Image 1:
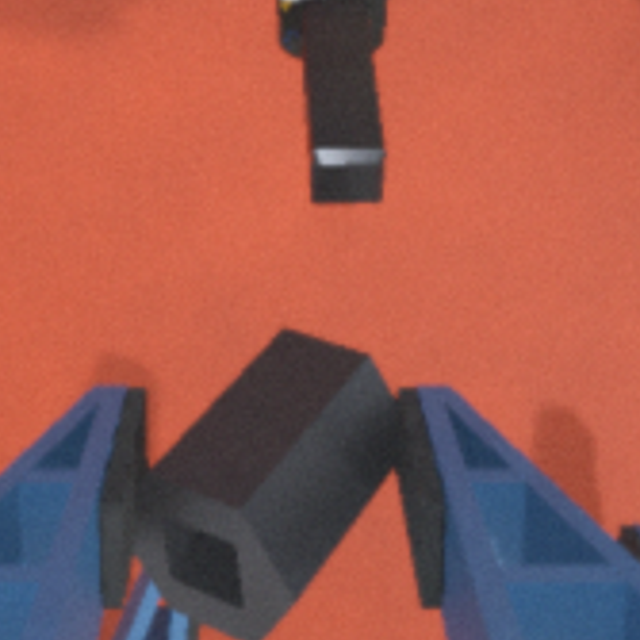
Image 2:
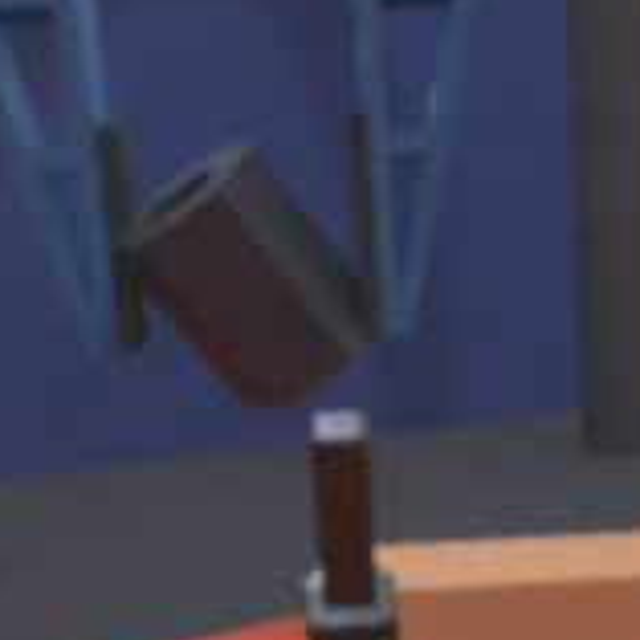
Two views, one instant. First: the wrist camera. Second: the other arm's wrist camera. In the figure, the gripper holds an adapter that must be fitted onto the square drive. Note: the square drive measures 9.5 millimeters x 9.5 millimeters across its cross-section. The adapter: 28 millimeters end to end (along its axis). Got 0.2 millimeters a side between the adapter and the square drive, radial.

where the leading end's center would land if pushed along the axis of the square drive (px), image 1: [322, 271]
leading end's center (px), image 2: [312, 359]
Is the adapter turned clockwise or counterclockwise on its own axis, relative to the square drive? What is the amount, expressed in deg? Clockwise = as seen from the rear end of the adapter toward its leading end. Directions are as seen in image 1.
8 degrees counterclockwise
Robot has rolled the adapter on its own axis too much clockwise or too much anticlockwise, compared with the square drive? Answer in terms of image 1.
anticlockwise
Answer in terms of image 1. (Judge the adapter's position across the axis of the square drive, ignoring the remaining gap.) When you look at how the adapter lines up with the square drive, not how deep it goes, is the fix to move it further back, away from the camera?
No
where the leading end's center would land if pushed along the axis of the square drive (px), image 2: [322, 487]
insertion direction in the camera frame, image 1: [-0.02, -0.64, 0.77]
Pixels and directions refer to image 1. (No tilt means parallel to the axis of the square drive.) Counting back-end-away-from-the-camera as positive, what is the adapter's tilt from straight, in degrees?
-12 degrees
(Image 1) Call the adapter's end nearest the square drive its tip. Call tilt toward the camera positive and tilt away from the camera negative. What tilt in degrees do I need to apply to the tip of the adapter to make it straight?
+12°
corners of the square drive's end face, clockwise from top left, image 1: [318, 161], [380, 160], [377, 205], [316, 206]
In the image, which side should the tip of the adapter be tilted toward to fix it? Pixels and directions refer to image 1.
Left
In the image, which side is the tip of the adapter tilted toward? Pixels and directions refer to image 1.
Right
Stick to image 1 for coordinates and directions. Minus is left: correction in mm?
4 mm
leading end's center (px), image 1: [332, 405]
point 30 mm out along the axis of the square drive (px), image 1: [365, 366]
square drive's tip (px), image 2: [338, 425]
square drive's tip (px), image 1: [348, 184]
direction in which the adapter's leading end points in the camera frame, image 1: [0.53, -0.44, 0.73]
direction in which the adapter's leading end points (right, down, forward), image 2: [0.54, 0.67, 0.51]
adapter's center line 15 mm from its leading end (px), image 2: [244, 276]
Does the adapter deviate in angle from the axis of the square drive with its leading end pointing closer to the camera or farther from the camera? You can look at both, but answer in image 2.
closer
